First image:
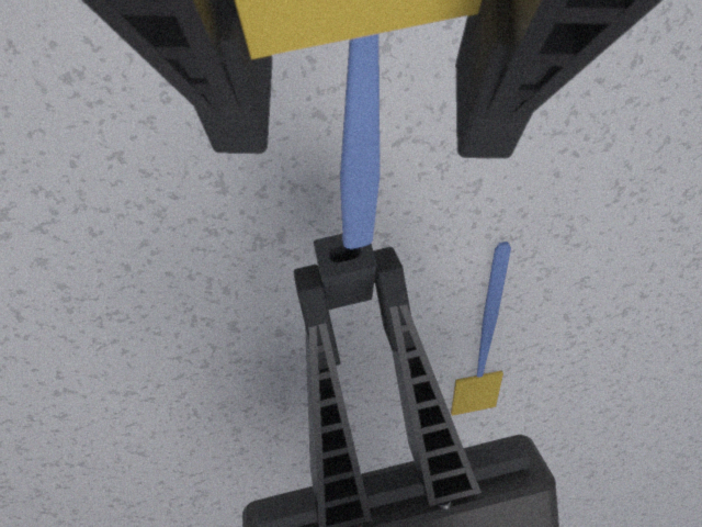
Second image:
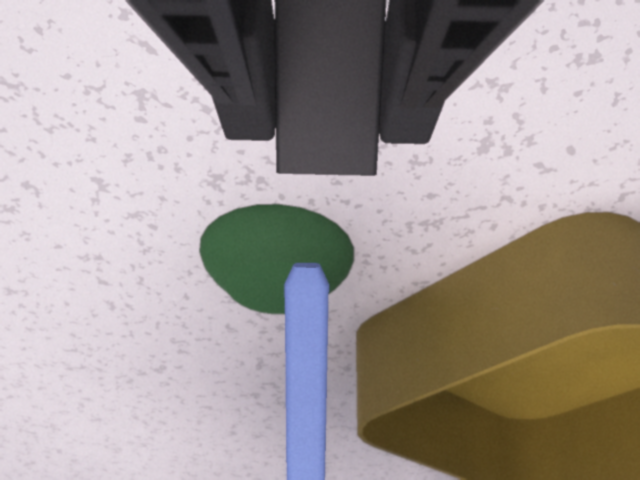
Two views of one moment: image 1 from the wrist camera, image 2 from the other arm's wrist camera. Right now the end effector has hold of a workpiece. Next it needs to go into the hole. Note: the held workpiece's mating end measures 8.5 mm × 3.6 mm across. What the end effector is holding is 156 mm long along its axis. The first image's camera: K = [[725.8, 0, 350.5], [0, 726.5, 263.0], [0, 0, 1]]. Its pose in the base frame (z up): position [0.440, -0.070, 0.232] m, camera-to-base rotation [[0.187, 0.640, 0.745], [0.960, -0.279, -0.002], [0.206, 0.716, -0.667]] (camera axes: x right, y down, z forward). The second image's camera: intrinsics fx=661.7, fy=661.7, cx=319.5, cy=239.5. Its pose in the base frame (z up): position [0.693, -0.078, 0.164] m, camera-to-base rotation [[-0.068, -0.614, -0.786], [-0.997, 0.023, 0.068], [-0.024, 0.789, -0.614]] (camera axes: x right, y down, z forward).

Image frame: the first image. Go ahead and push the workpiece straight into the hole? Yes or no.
No. Swing the workpiece's back end 2.1 degrees up in the image, pivoting on its leading end. Move the workpiece 4.0 mm left and 2.4 mm up in the image. Then guide it straight in.

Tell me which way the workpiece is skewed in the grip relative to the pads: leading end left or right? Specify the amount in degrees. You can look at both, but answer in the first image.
0.3 degrees left

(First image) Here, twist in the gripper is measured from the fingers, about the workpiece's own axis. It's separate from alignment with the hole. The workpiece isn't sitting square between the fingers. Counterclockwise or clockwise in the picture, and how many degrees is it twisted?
Counterclockwise, 13.7°

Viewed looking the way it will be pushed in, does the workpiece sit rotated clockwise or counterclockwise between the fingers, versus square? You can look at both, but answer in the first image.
counterclockwise

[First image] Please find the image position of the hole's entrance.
(344, 253)

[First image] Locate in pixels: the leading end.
(357, 243)

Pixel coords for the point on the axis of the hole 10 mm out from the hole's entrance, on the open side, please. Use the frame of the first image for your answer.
(344, 244)

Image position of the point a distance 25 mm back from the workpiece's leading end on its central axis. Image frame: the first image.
(358, 220)

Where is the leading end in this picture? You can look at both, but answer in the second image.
(306, 265)

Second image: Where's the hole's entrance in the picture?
(326, 163)

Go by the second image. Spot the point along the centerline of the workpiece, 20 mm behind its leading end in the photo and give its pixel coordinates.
(306, 355)

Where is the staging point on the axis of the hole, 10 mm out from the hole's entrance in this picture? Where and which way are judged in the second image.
(325, 214)

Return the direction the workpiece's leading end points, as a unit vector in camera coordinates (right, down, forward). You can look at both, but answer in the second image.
[0.01, -0.93, -0.38]

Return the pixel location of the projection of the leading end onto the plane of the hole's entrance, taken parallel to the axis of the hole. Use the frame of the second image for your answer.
(307, 168)

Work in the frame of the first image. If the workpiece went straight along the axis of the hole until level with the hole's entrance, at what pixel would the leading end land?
(357, 260)
